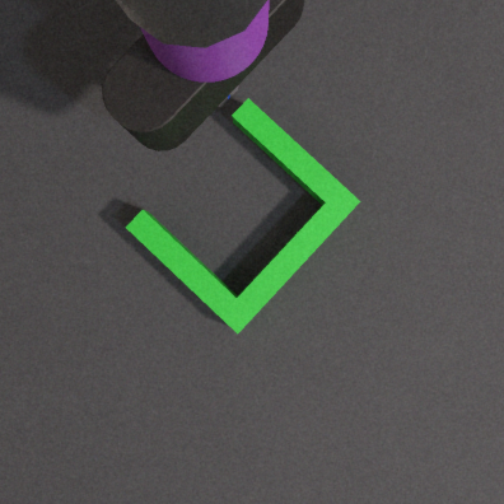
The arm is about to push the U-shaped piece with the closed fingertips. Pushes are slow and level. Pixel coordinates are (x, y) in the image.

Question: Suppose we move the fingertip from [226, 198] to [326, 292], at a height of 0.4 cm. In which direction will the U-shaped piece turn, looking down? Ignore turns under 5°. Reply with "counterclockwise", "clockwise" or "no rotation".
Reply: no rotation
